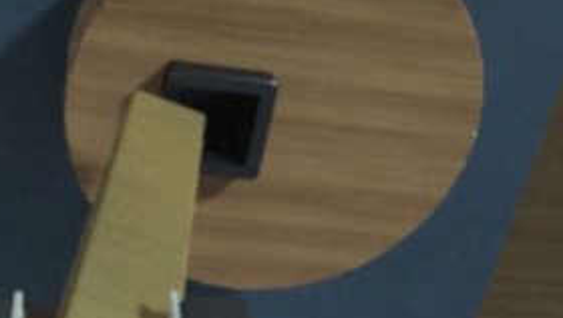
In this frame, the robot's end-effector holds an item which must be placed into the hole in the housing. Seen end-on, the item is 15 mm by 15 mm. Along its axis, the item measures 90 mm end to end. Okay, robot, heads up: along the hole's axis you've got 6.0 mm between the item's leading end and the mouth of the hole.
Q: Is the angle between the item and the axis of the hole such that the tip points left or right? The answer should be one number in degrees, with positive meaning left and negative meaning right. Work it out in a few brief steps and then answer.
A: Tip at (157, 134)
50 mm back along its center line: (126, 271)
If it were straight, that would be at (177, 279)
The difference has a component of 48.5 px left
At about 6.67 px/mm, that's 48.5 / 6.67 = 7.3 mm
Its tail end leans asin(7.3 / 50) = 8° that way, so its tip points right
So: -8

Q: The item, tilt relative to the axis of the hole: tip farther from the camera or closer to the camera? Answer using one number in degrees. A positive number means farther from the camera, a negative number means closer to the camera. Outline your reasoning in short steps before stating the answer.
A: Tip at (157, 134)
50 mm back along its center line: (126, 271)
If it were straight, that would be at (177, 279)
The difference has a component of 15.1 px closer to the camera
At about 5.64 px/mm, that's 15.1 / 5.64 = 2.7 mm
Its tail end leans asin(2.7 / 50) = 3° that way, so its tip points farther from the camera
So: +3

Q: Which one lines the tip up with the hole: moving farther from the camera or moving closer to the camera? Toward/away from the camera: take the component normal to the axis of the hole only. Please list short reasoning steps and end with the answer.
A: Tip at (157, 134), hole at (214, 127)
Gap along the axis ≈ 6.0 mm
Pushed straight in, it lands at (155, 121)
Its miss has a component of 17.0 px closer to the camera
Scale that way ≈ 4.41 px/mm
Offset = 17.0 / 4.41 = 3.9 mm
So: Farther

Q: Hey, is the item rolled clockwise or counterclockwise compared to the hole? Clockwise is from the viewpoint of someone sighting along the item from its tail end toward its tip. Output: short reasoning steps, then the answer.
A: Across its tip, its midline runs from (122, 121) to (192, 147)
Matched to the hole, that would run from (120, 127) to (194, 141)
So it's rolled about 11° clockwise
So: Clockwise
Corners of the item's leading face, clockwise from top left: (134, 88), (206, 115), (179, 178), (109, 152)
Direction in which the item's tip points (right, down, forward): [0.15, -0.38, 0.91]
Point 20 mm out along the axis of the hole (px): (226, 173)
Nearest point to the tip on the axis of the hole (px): (217, 140)
